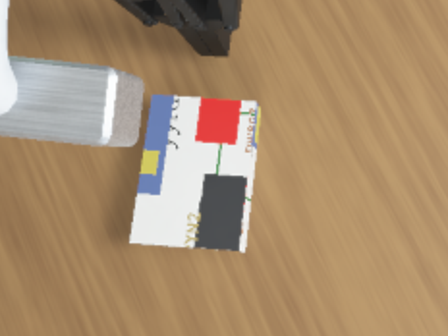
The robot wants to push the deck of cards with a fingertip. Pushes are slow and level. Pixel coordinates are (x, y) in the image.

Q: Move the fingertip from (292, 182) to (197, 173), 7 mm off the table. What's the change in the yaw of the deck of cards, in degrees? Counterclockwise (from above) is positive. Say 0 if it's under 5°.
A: 0
